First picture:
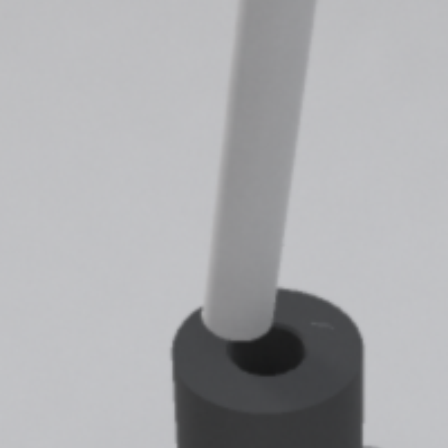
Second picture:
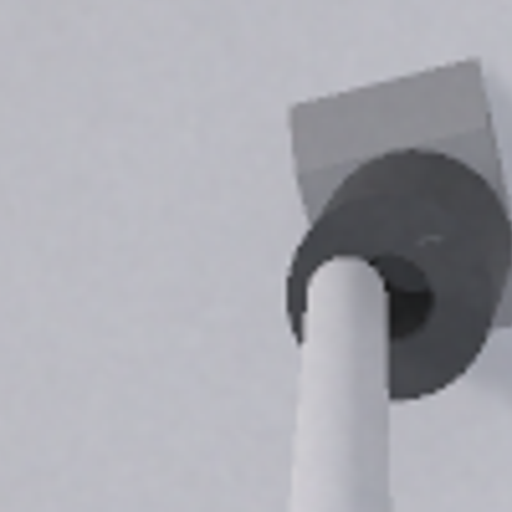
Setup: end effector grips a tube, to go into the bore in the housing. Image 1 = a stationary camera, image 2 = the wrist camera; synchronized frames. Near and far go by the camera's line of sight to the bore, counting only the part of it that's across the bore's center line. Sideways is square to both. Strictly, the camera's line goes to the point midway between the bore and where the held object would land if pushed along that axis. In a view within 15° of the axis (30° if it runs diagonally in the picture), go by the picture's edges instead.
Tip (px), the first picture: [237, 316]
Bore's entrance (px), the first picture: [267, 348]
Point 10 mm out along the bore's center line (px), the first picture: [265, 268]
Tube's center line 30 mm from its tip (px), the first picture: [267, 72]
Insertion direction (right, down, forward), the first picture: [0.05, 0.78, 0.63]
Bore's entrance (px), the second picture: [389, 299]
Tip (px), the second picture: [346, 296]
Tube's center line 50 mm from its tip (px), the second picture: [341, 469]
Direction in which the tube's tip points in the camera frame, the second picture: [0.00, -0.43, 0.90]
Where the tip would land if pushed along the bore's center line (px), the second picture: [350, 289]
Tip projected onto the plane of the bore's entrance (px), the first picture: [237, 334]
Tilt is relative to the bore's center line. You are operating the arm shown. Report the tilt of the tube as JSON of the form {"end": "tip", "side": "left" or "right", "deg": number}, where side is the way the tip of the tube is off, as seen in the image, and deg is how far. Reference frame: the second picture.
{"end": "tip", "side": "left", "deg": 6.7}
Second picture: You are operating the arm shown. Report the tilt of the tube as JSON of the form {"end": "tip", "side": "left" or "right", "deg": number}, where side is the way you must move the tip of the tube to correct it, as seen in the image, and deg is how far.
{"end": "tip", "side": "right", "deg": 6.7}
